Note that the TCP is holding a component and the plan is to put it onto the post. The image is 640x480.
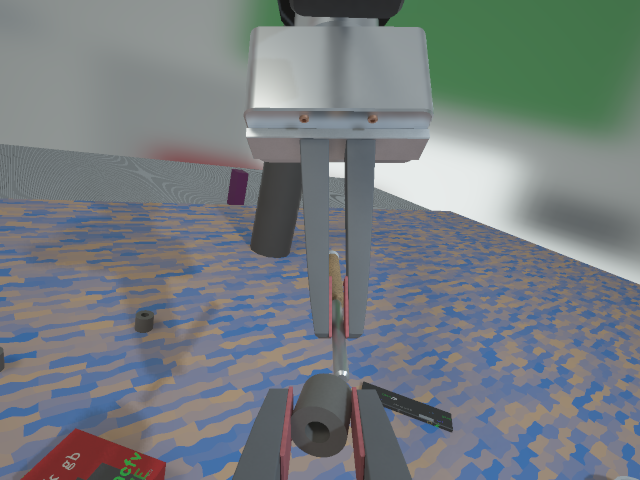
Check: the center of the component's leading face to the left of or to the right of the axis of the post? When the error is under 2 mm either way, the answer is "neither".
left
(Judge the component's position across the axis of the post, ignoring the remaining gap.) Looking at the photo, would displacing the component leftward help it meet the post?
No
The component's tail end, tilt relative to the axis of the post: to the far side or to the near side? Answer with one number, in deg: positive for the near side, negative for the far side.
1
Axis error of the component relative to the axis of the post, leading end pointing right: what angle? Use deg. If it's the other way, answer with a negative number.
11
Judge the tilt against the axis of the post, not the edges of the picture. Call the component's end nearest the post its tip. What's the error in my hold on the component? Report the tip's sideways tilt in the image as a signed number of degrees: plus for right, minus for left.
11°
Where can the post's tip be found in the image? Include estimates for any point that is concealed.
(341, 379)
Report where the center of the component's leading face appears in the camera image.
(327, 395)
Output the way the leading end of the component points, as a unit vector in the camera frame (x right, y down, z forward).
[0.21, -0.24, 0.95]
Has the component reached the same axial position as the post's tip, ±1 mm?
no
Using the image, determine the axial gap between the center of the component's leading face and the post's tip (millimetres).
9.1
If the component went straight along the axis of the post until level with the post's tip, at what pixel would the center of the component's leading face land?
(327, 379)
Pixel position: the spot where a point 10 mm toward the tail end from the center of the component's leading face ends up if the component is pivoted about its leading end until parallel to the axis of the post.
(328, 417)
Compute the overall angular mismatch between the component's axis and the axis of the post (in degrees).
11
